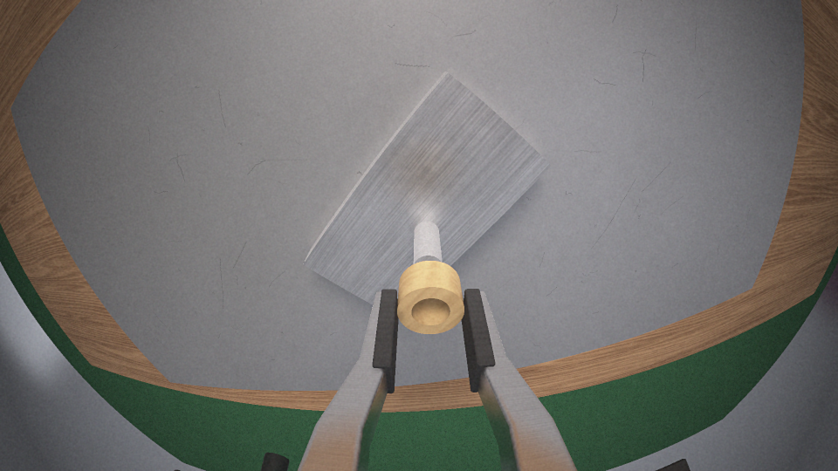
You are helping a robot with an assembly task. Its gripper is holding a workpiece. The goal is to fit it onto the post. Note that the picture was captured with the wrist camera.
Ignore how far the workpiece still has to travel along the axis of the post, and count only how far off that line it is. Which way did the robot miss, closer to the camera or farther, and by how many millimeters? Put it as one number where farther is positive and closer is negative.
-3.9 mm
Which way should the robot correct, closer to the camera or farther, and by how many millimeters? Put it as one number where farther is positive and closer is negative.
+3.9 mm
